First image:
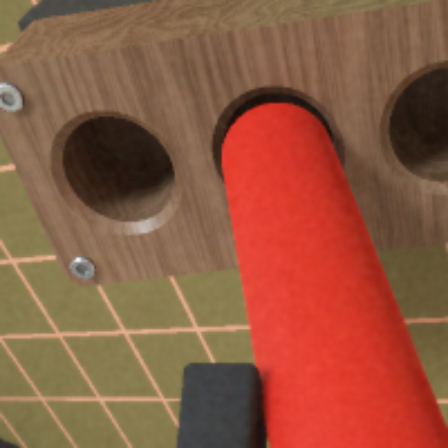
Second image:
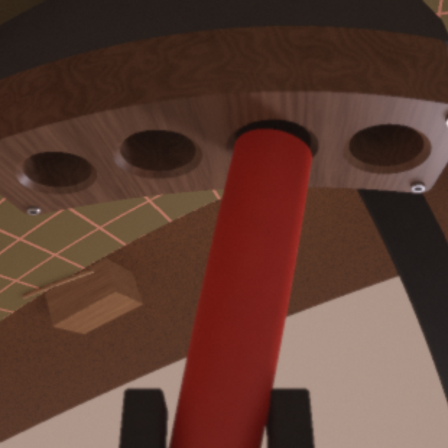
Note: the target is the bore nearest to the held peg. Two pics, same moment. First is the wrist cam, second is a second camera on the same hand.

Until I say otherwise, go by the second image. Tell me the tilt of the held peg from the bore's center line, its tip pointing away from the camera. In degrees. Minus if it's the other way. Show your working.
If it were straight, the held peg would be seen about 54° from end-on
It's seen about 53° from end-on
Its rear end leans 54 - 53 = 1° toward the camera, so its tip points away from the camera
Answer: 1

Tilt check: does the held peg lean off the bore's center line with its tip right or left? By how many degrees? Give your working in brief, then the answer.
Tip at [273, 153]
50 mm back along its center line: [242, 305]
If it were straight, that would be at [280, 310]
The difference has a component of 36.9 px left
At about 3.85 px/mm, that's 36.9 / 3.85 = 9.6 mm
Its rear end leans asin(9.6 / 50) = 11° that way, so its tip points right
Answer: Right, 11 degrees
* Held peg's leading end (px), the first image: [278, 159]
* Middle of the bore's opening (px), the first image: [278, 154]
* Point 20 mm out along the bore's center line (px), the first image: [271, 200]
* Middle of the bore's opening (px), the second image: [272, 147]
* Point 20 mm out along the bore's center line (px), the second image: [275, 202]
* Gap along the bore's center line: 2.4 mm
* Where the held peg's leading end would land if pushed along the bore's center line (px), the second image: [272, 147]
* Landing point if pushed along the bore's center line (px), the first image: [278, 154]
